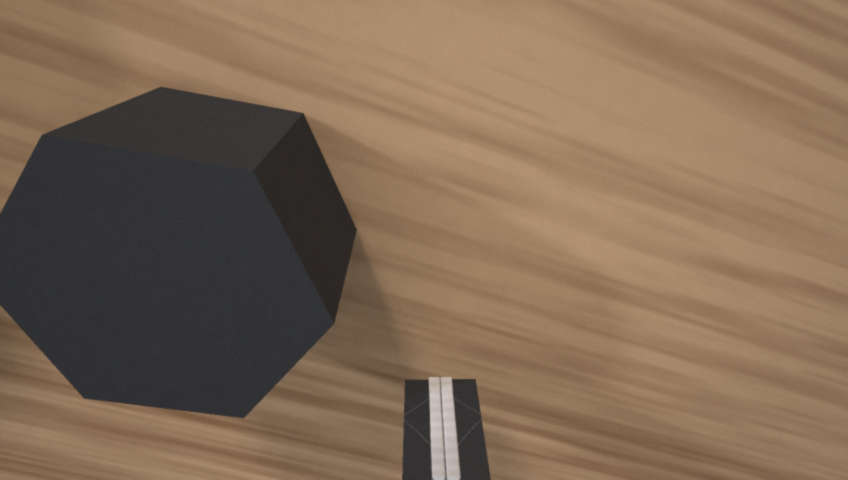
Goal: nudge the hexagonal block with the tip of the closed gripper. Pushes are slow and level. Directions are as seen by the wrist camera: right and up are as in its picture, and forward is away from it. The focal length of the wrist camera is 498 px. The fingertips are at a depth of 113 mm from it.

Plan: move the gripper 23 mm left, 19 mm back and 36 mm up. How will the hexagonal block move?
It slides, and turns counterclockwise by about 25° (seen from above).

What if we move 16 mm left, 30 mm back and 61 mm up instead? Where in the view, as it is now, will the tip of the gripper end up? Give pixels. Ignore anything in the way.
(346, 92)

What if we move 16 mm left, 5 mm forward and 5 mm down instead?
(372, 415)
